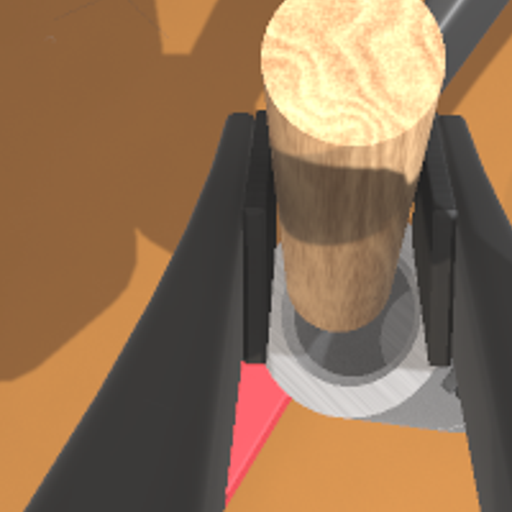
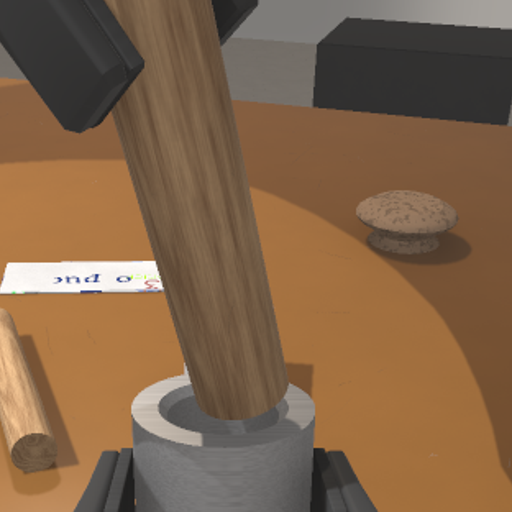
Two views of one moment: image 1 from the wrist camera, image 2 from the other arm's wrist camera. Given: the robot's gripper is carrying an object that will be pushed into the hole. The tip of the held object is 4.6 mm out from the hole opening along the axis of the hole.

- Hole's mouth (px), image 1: [350, 310]
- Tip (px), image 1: [338, 279]
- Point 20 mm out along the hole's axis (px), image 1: [304, 295]
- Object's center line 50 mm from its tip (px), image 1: [344, 197]
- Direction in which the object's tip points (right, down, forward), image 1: [0.00, 0.32, 0.95]
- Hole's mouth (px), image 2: [223, 406]
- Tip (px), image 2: [241, 388]
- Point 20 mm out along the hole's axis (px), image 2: [224, 294]
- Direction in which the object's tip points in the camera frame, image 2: [0.21, 0.72, 0.66]
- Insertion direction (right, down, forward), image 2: [0.00, 0.89, 0.45]
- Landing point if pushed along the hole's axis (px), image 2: [241, 413]
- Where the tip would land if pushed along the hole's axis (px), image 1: [348, 282]

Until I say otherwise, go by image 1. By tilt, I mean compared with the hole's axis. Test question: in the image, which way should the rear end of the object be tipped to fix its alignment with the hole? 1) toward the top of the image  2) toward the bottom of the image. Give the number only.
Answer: 2

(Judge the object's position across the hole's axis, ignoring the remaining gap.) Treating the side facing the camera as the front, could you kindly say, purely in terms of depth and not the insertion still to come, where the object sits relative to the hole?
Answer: Behind it

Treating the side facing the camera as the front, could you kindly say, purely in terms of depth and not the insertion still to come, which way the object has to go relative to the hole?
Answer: Toward the front

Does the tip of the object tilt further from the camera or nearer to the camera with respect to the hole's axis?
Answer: Further

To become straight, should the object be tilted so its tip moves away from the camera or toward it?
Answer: It should be tilted so its tip moves toward the camera.

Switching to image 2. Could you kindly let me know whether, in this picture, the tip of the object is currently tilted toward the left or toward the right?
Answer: The tip is tilted toward the right.

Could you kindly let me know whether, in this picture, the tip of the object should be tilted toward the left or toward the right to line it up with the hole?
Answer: The tip should be tilted toward the left.

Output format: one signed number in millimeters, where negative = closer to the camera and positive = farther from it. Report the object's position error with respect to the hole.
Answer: -2.9

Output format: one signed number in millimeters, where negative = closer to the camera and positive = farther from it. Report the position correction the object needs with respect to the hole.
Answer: 2.9
